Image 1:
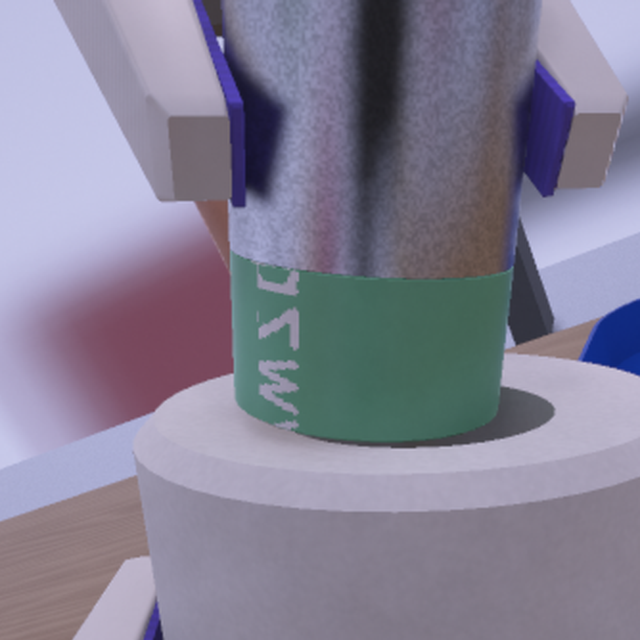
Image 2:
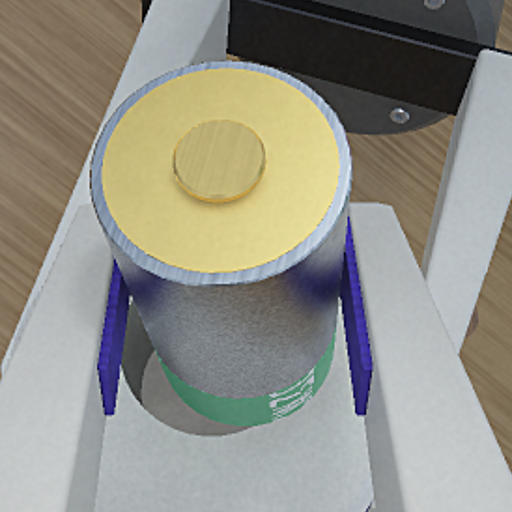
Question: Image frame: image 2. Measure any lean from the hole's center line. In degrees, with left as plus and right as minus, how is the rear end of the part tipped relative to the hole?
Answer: +4°

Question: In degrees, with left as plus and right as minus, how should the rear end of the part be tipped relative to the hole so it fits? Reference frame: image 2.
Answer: -4°

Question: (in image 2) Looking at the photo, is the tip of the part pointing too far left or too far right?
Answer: It's pointing too far right.

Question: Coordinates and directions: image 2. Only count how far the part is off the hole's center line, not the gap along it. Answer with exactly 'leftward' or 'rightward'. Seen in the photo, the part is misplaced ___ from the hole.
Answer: rightward

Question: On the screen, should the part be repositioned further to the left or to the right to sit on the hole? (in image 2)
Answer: It should be repositioned further to the left.

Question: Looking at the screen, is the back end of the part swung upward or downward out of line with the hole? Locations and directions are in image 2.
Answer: upward
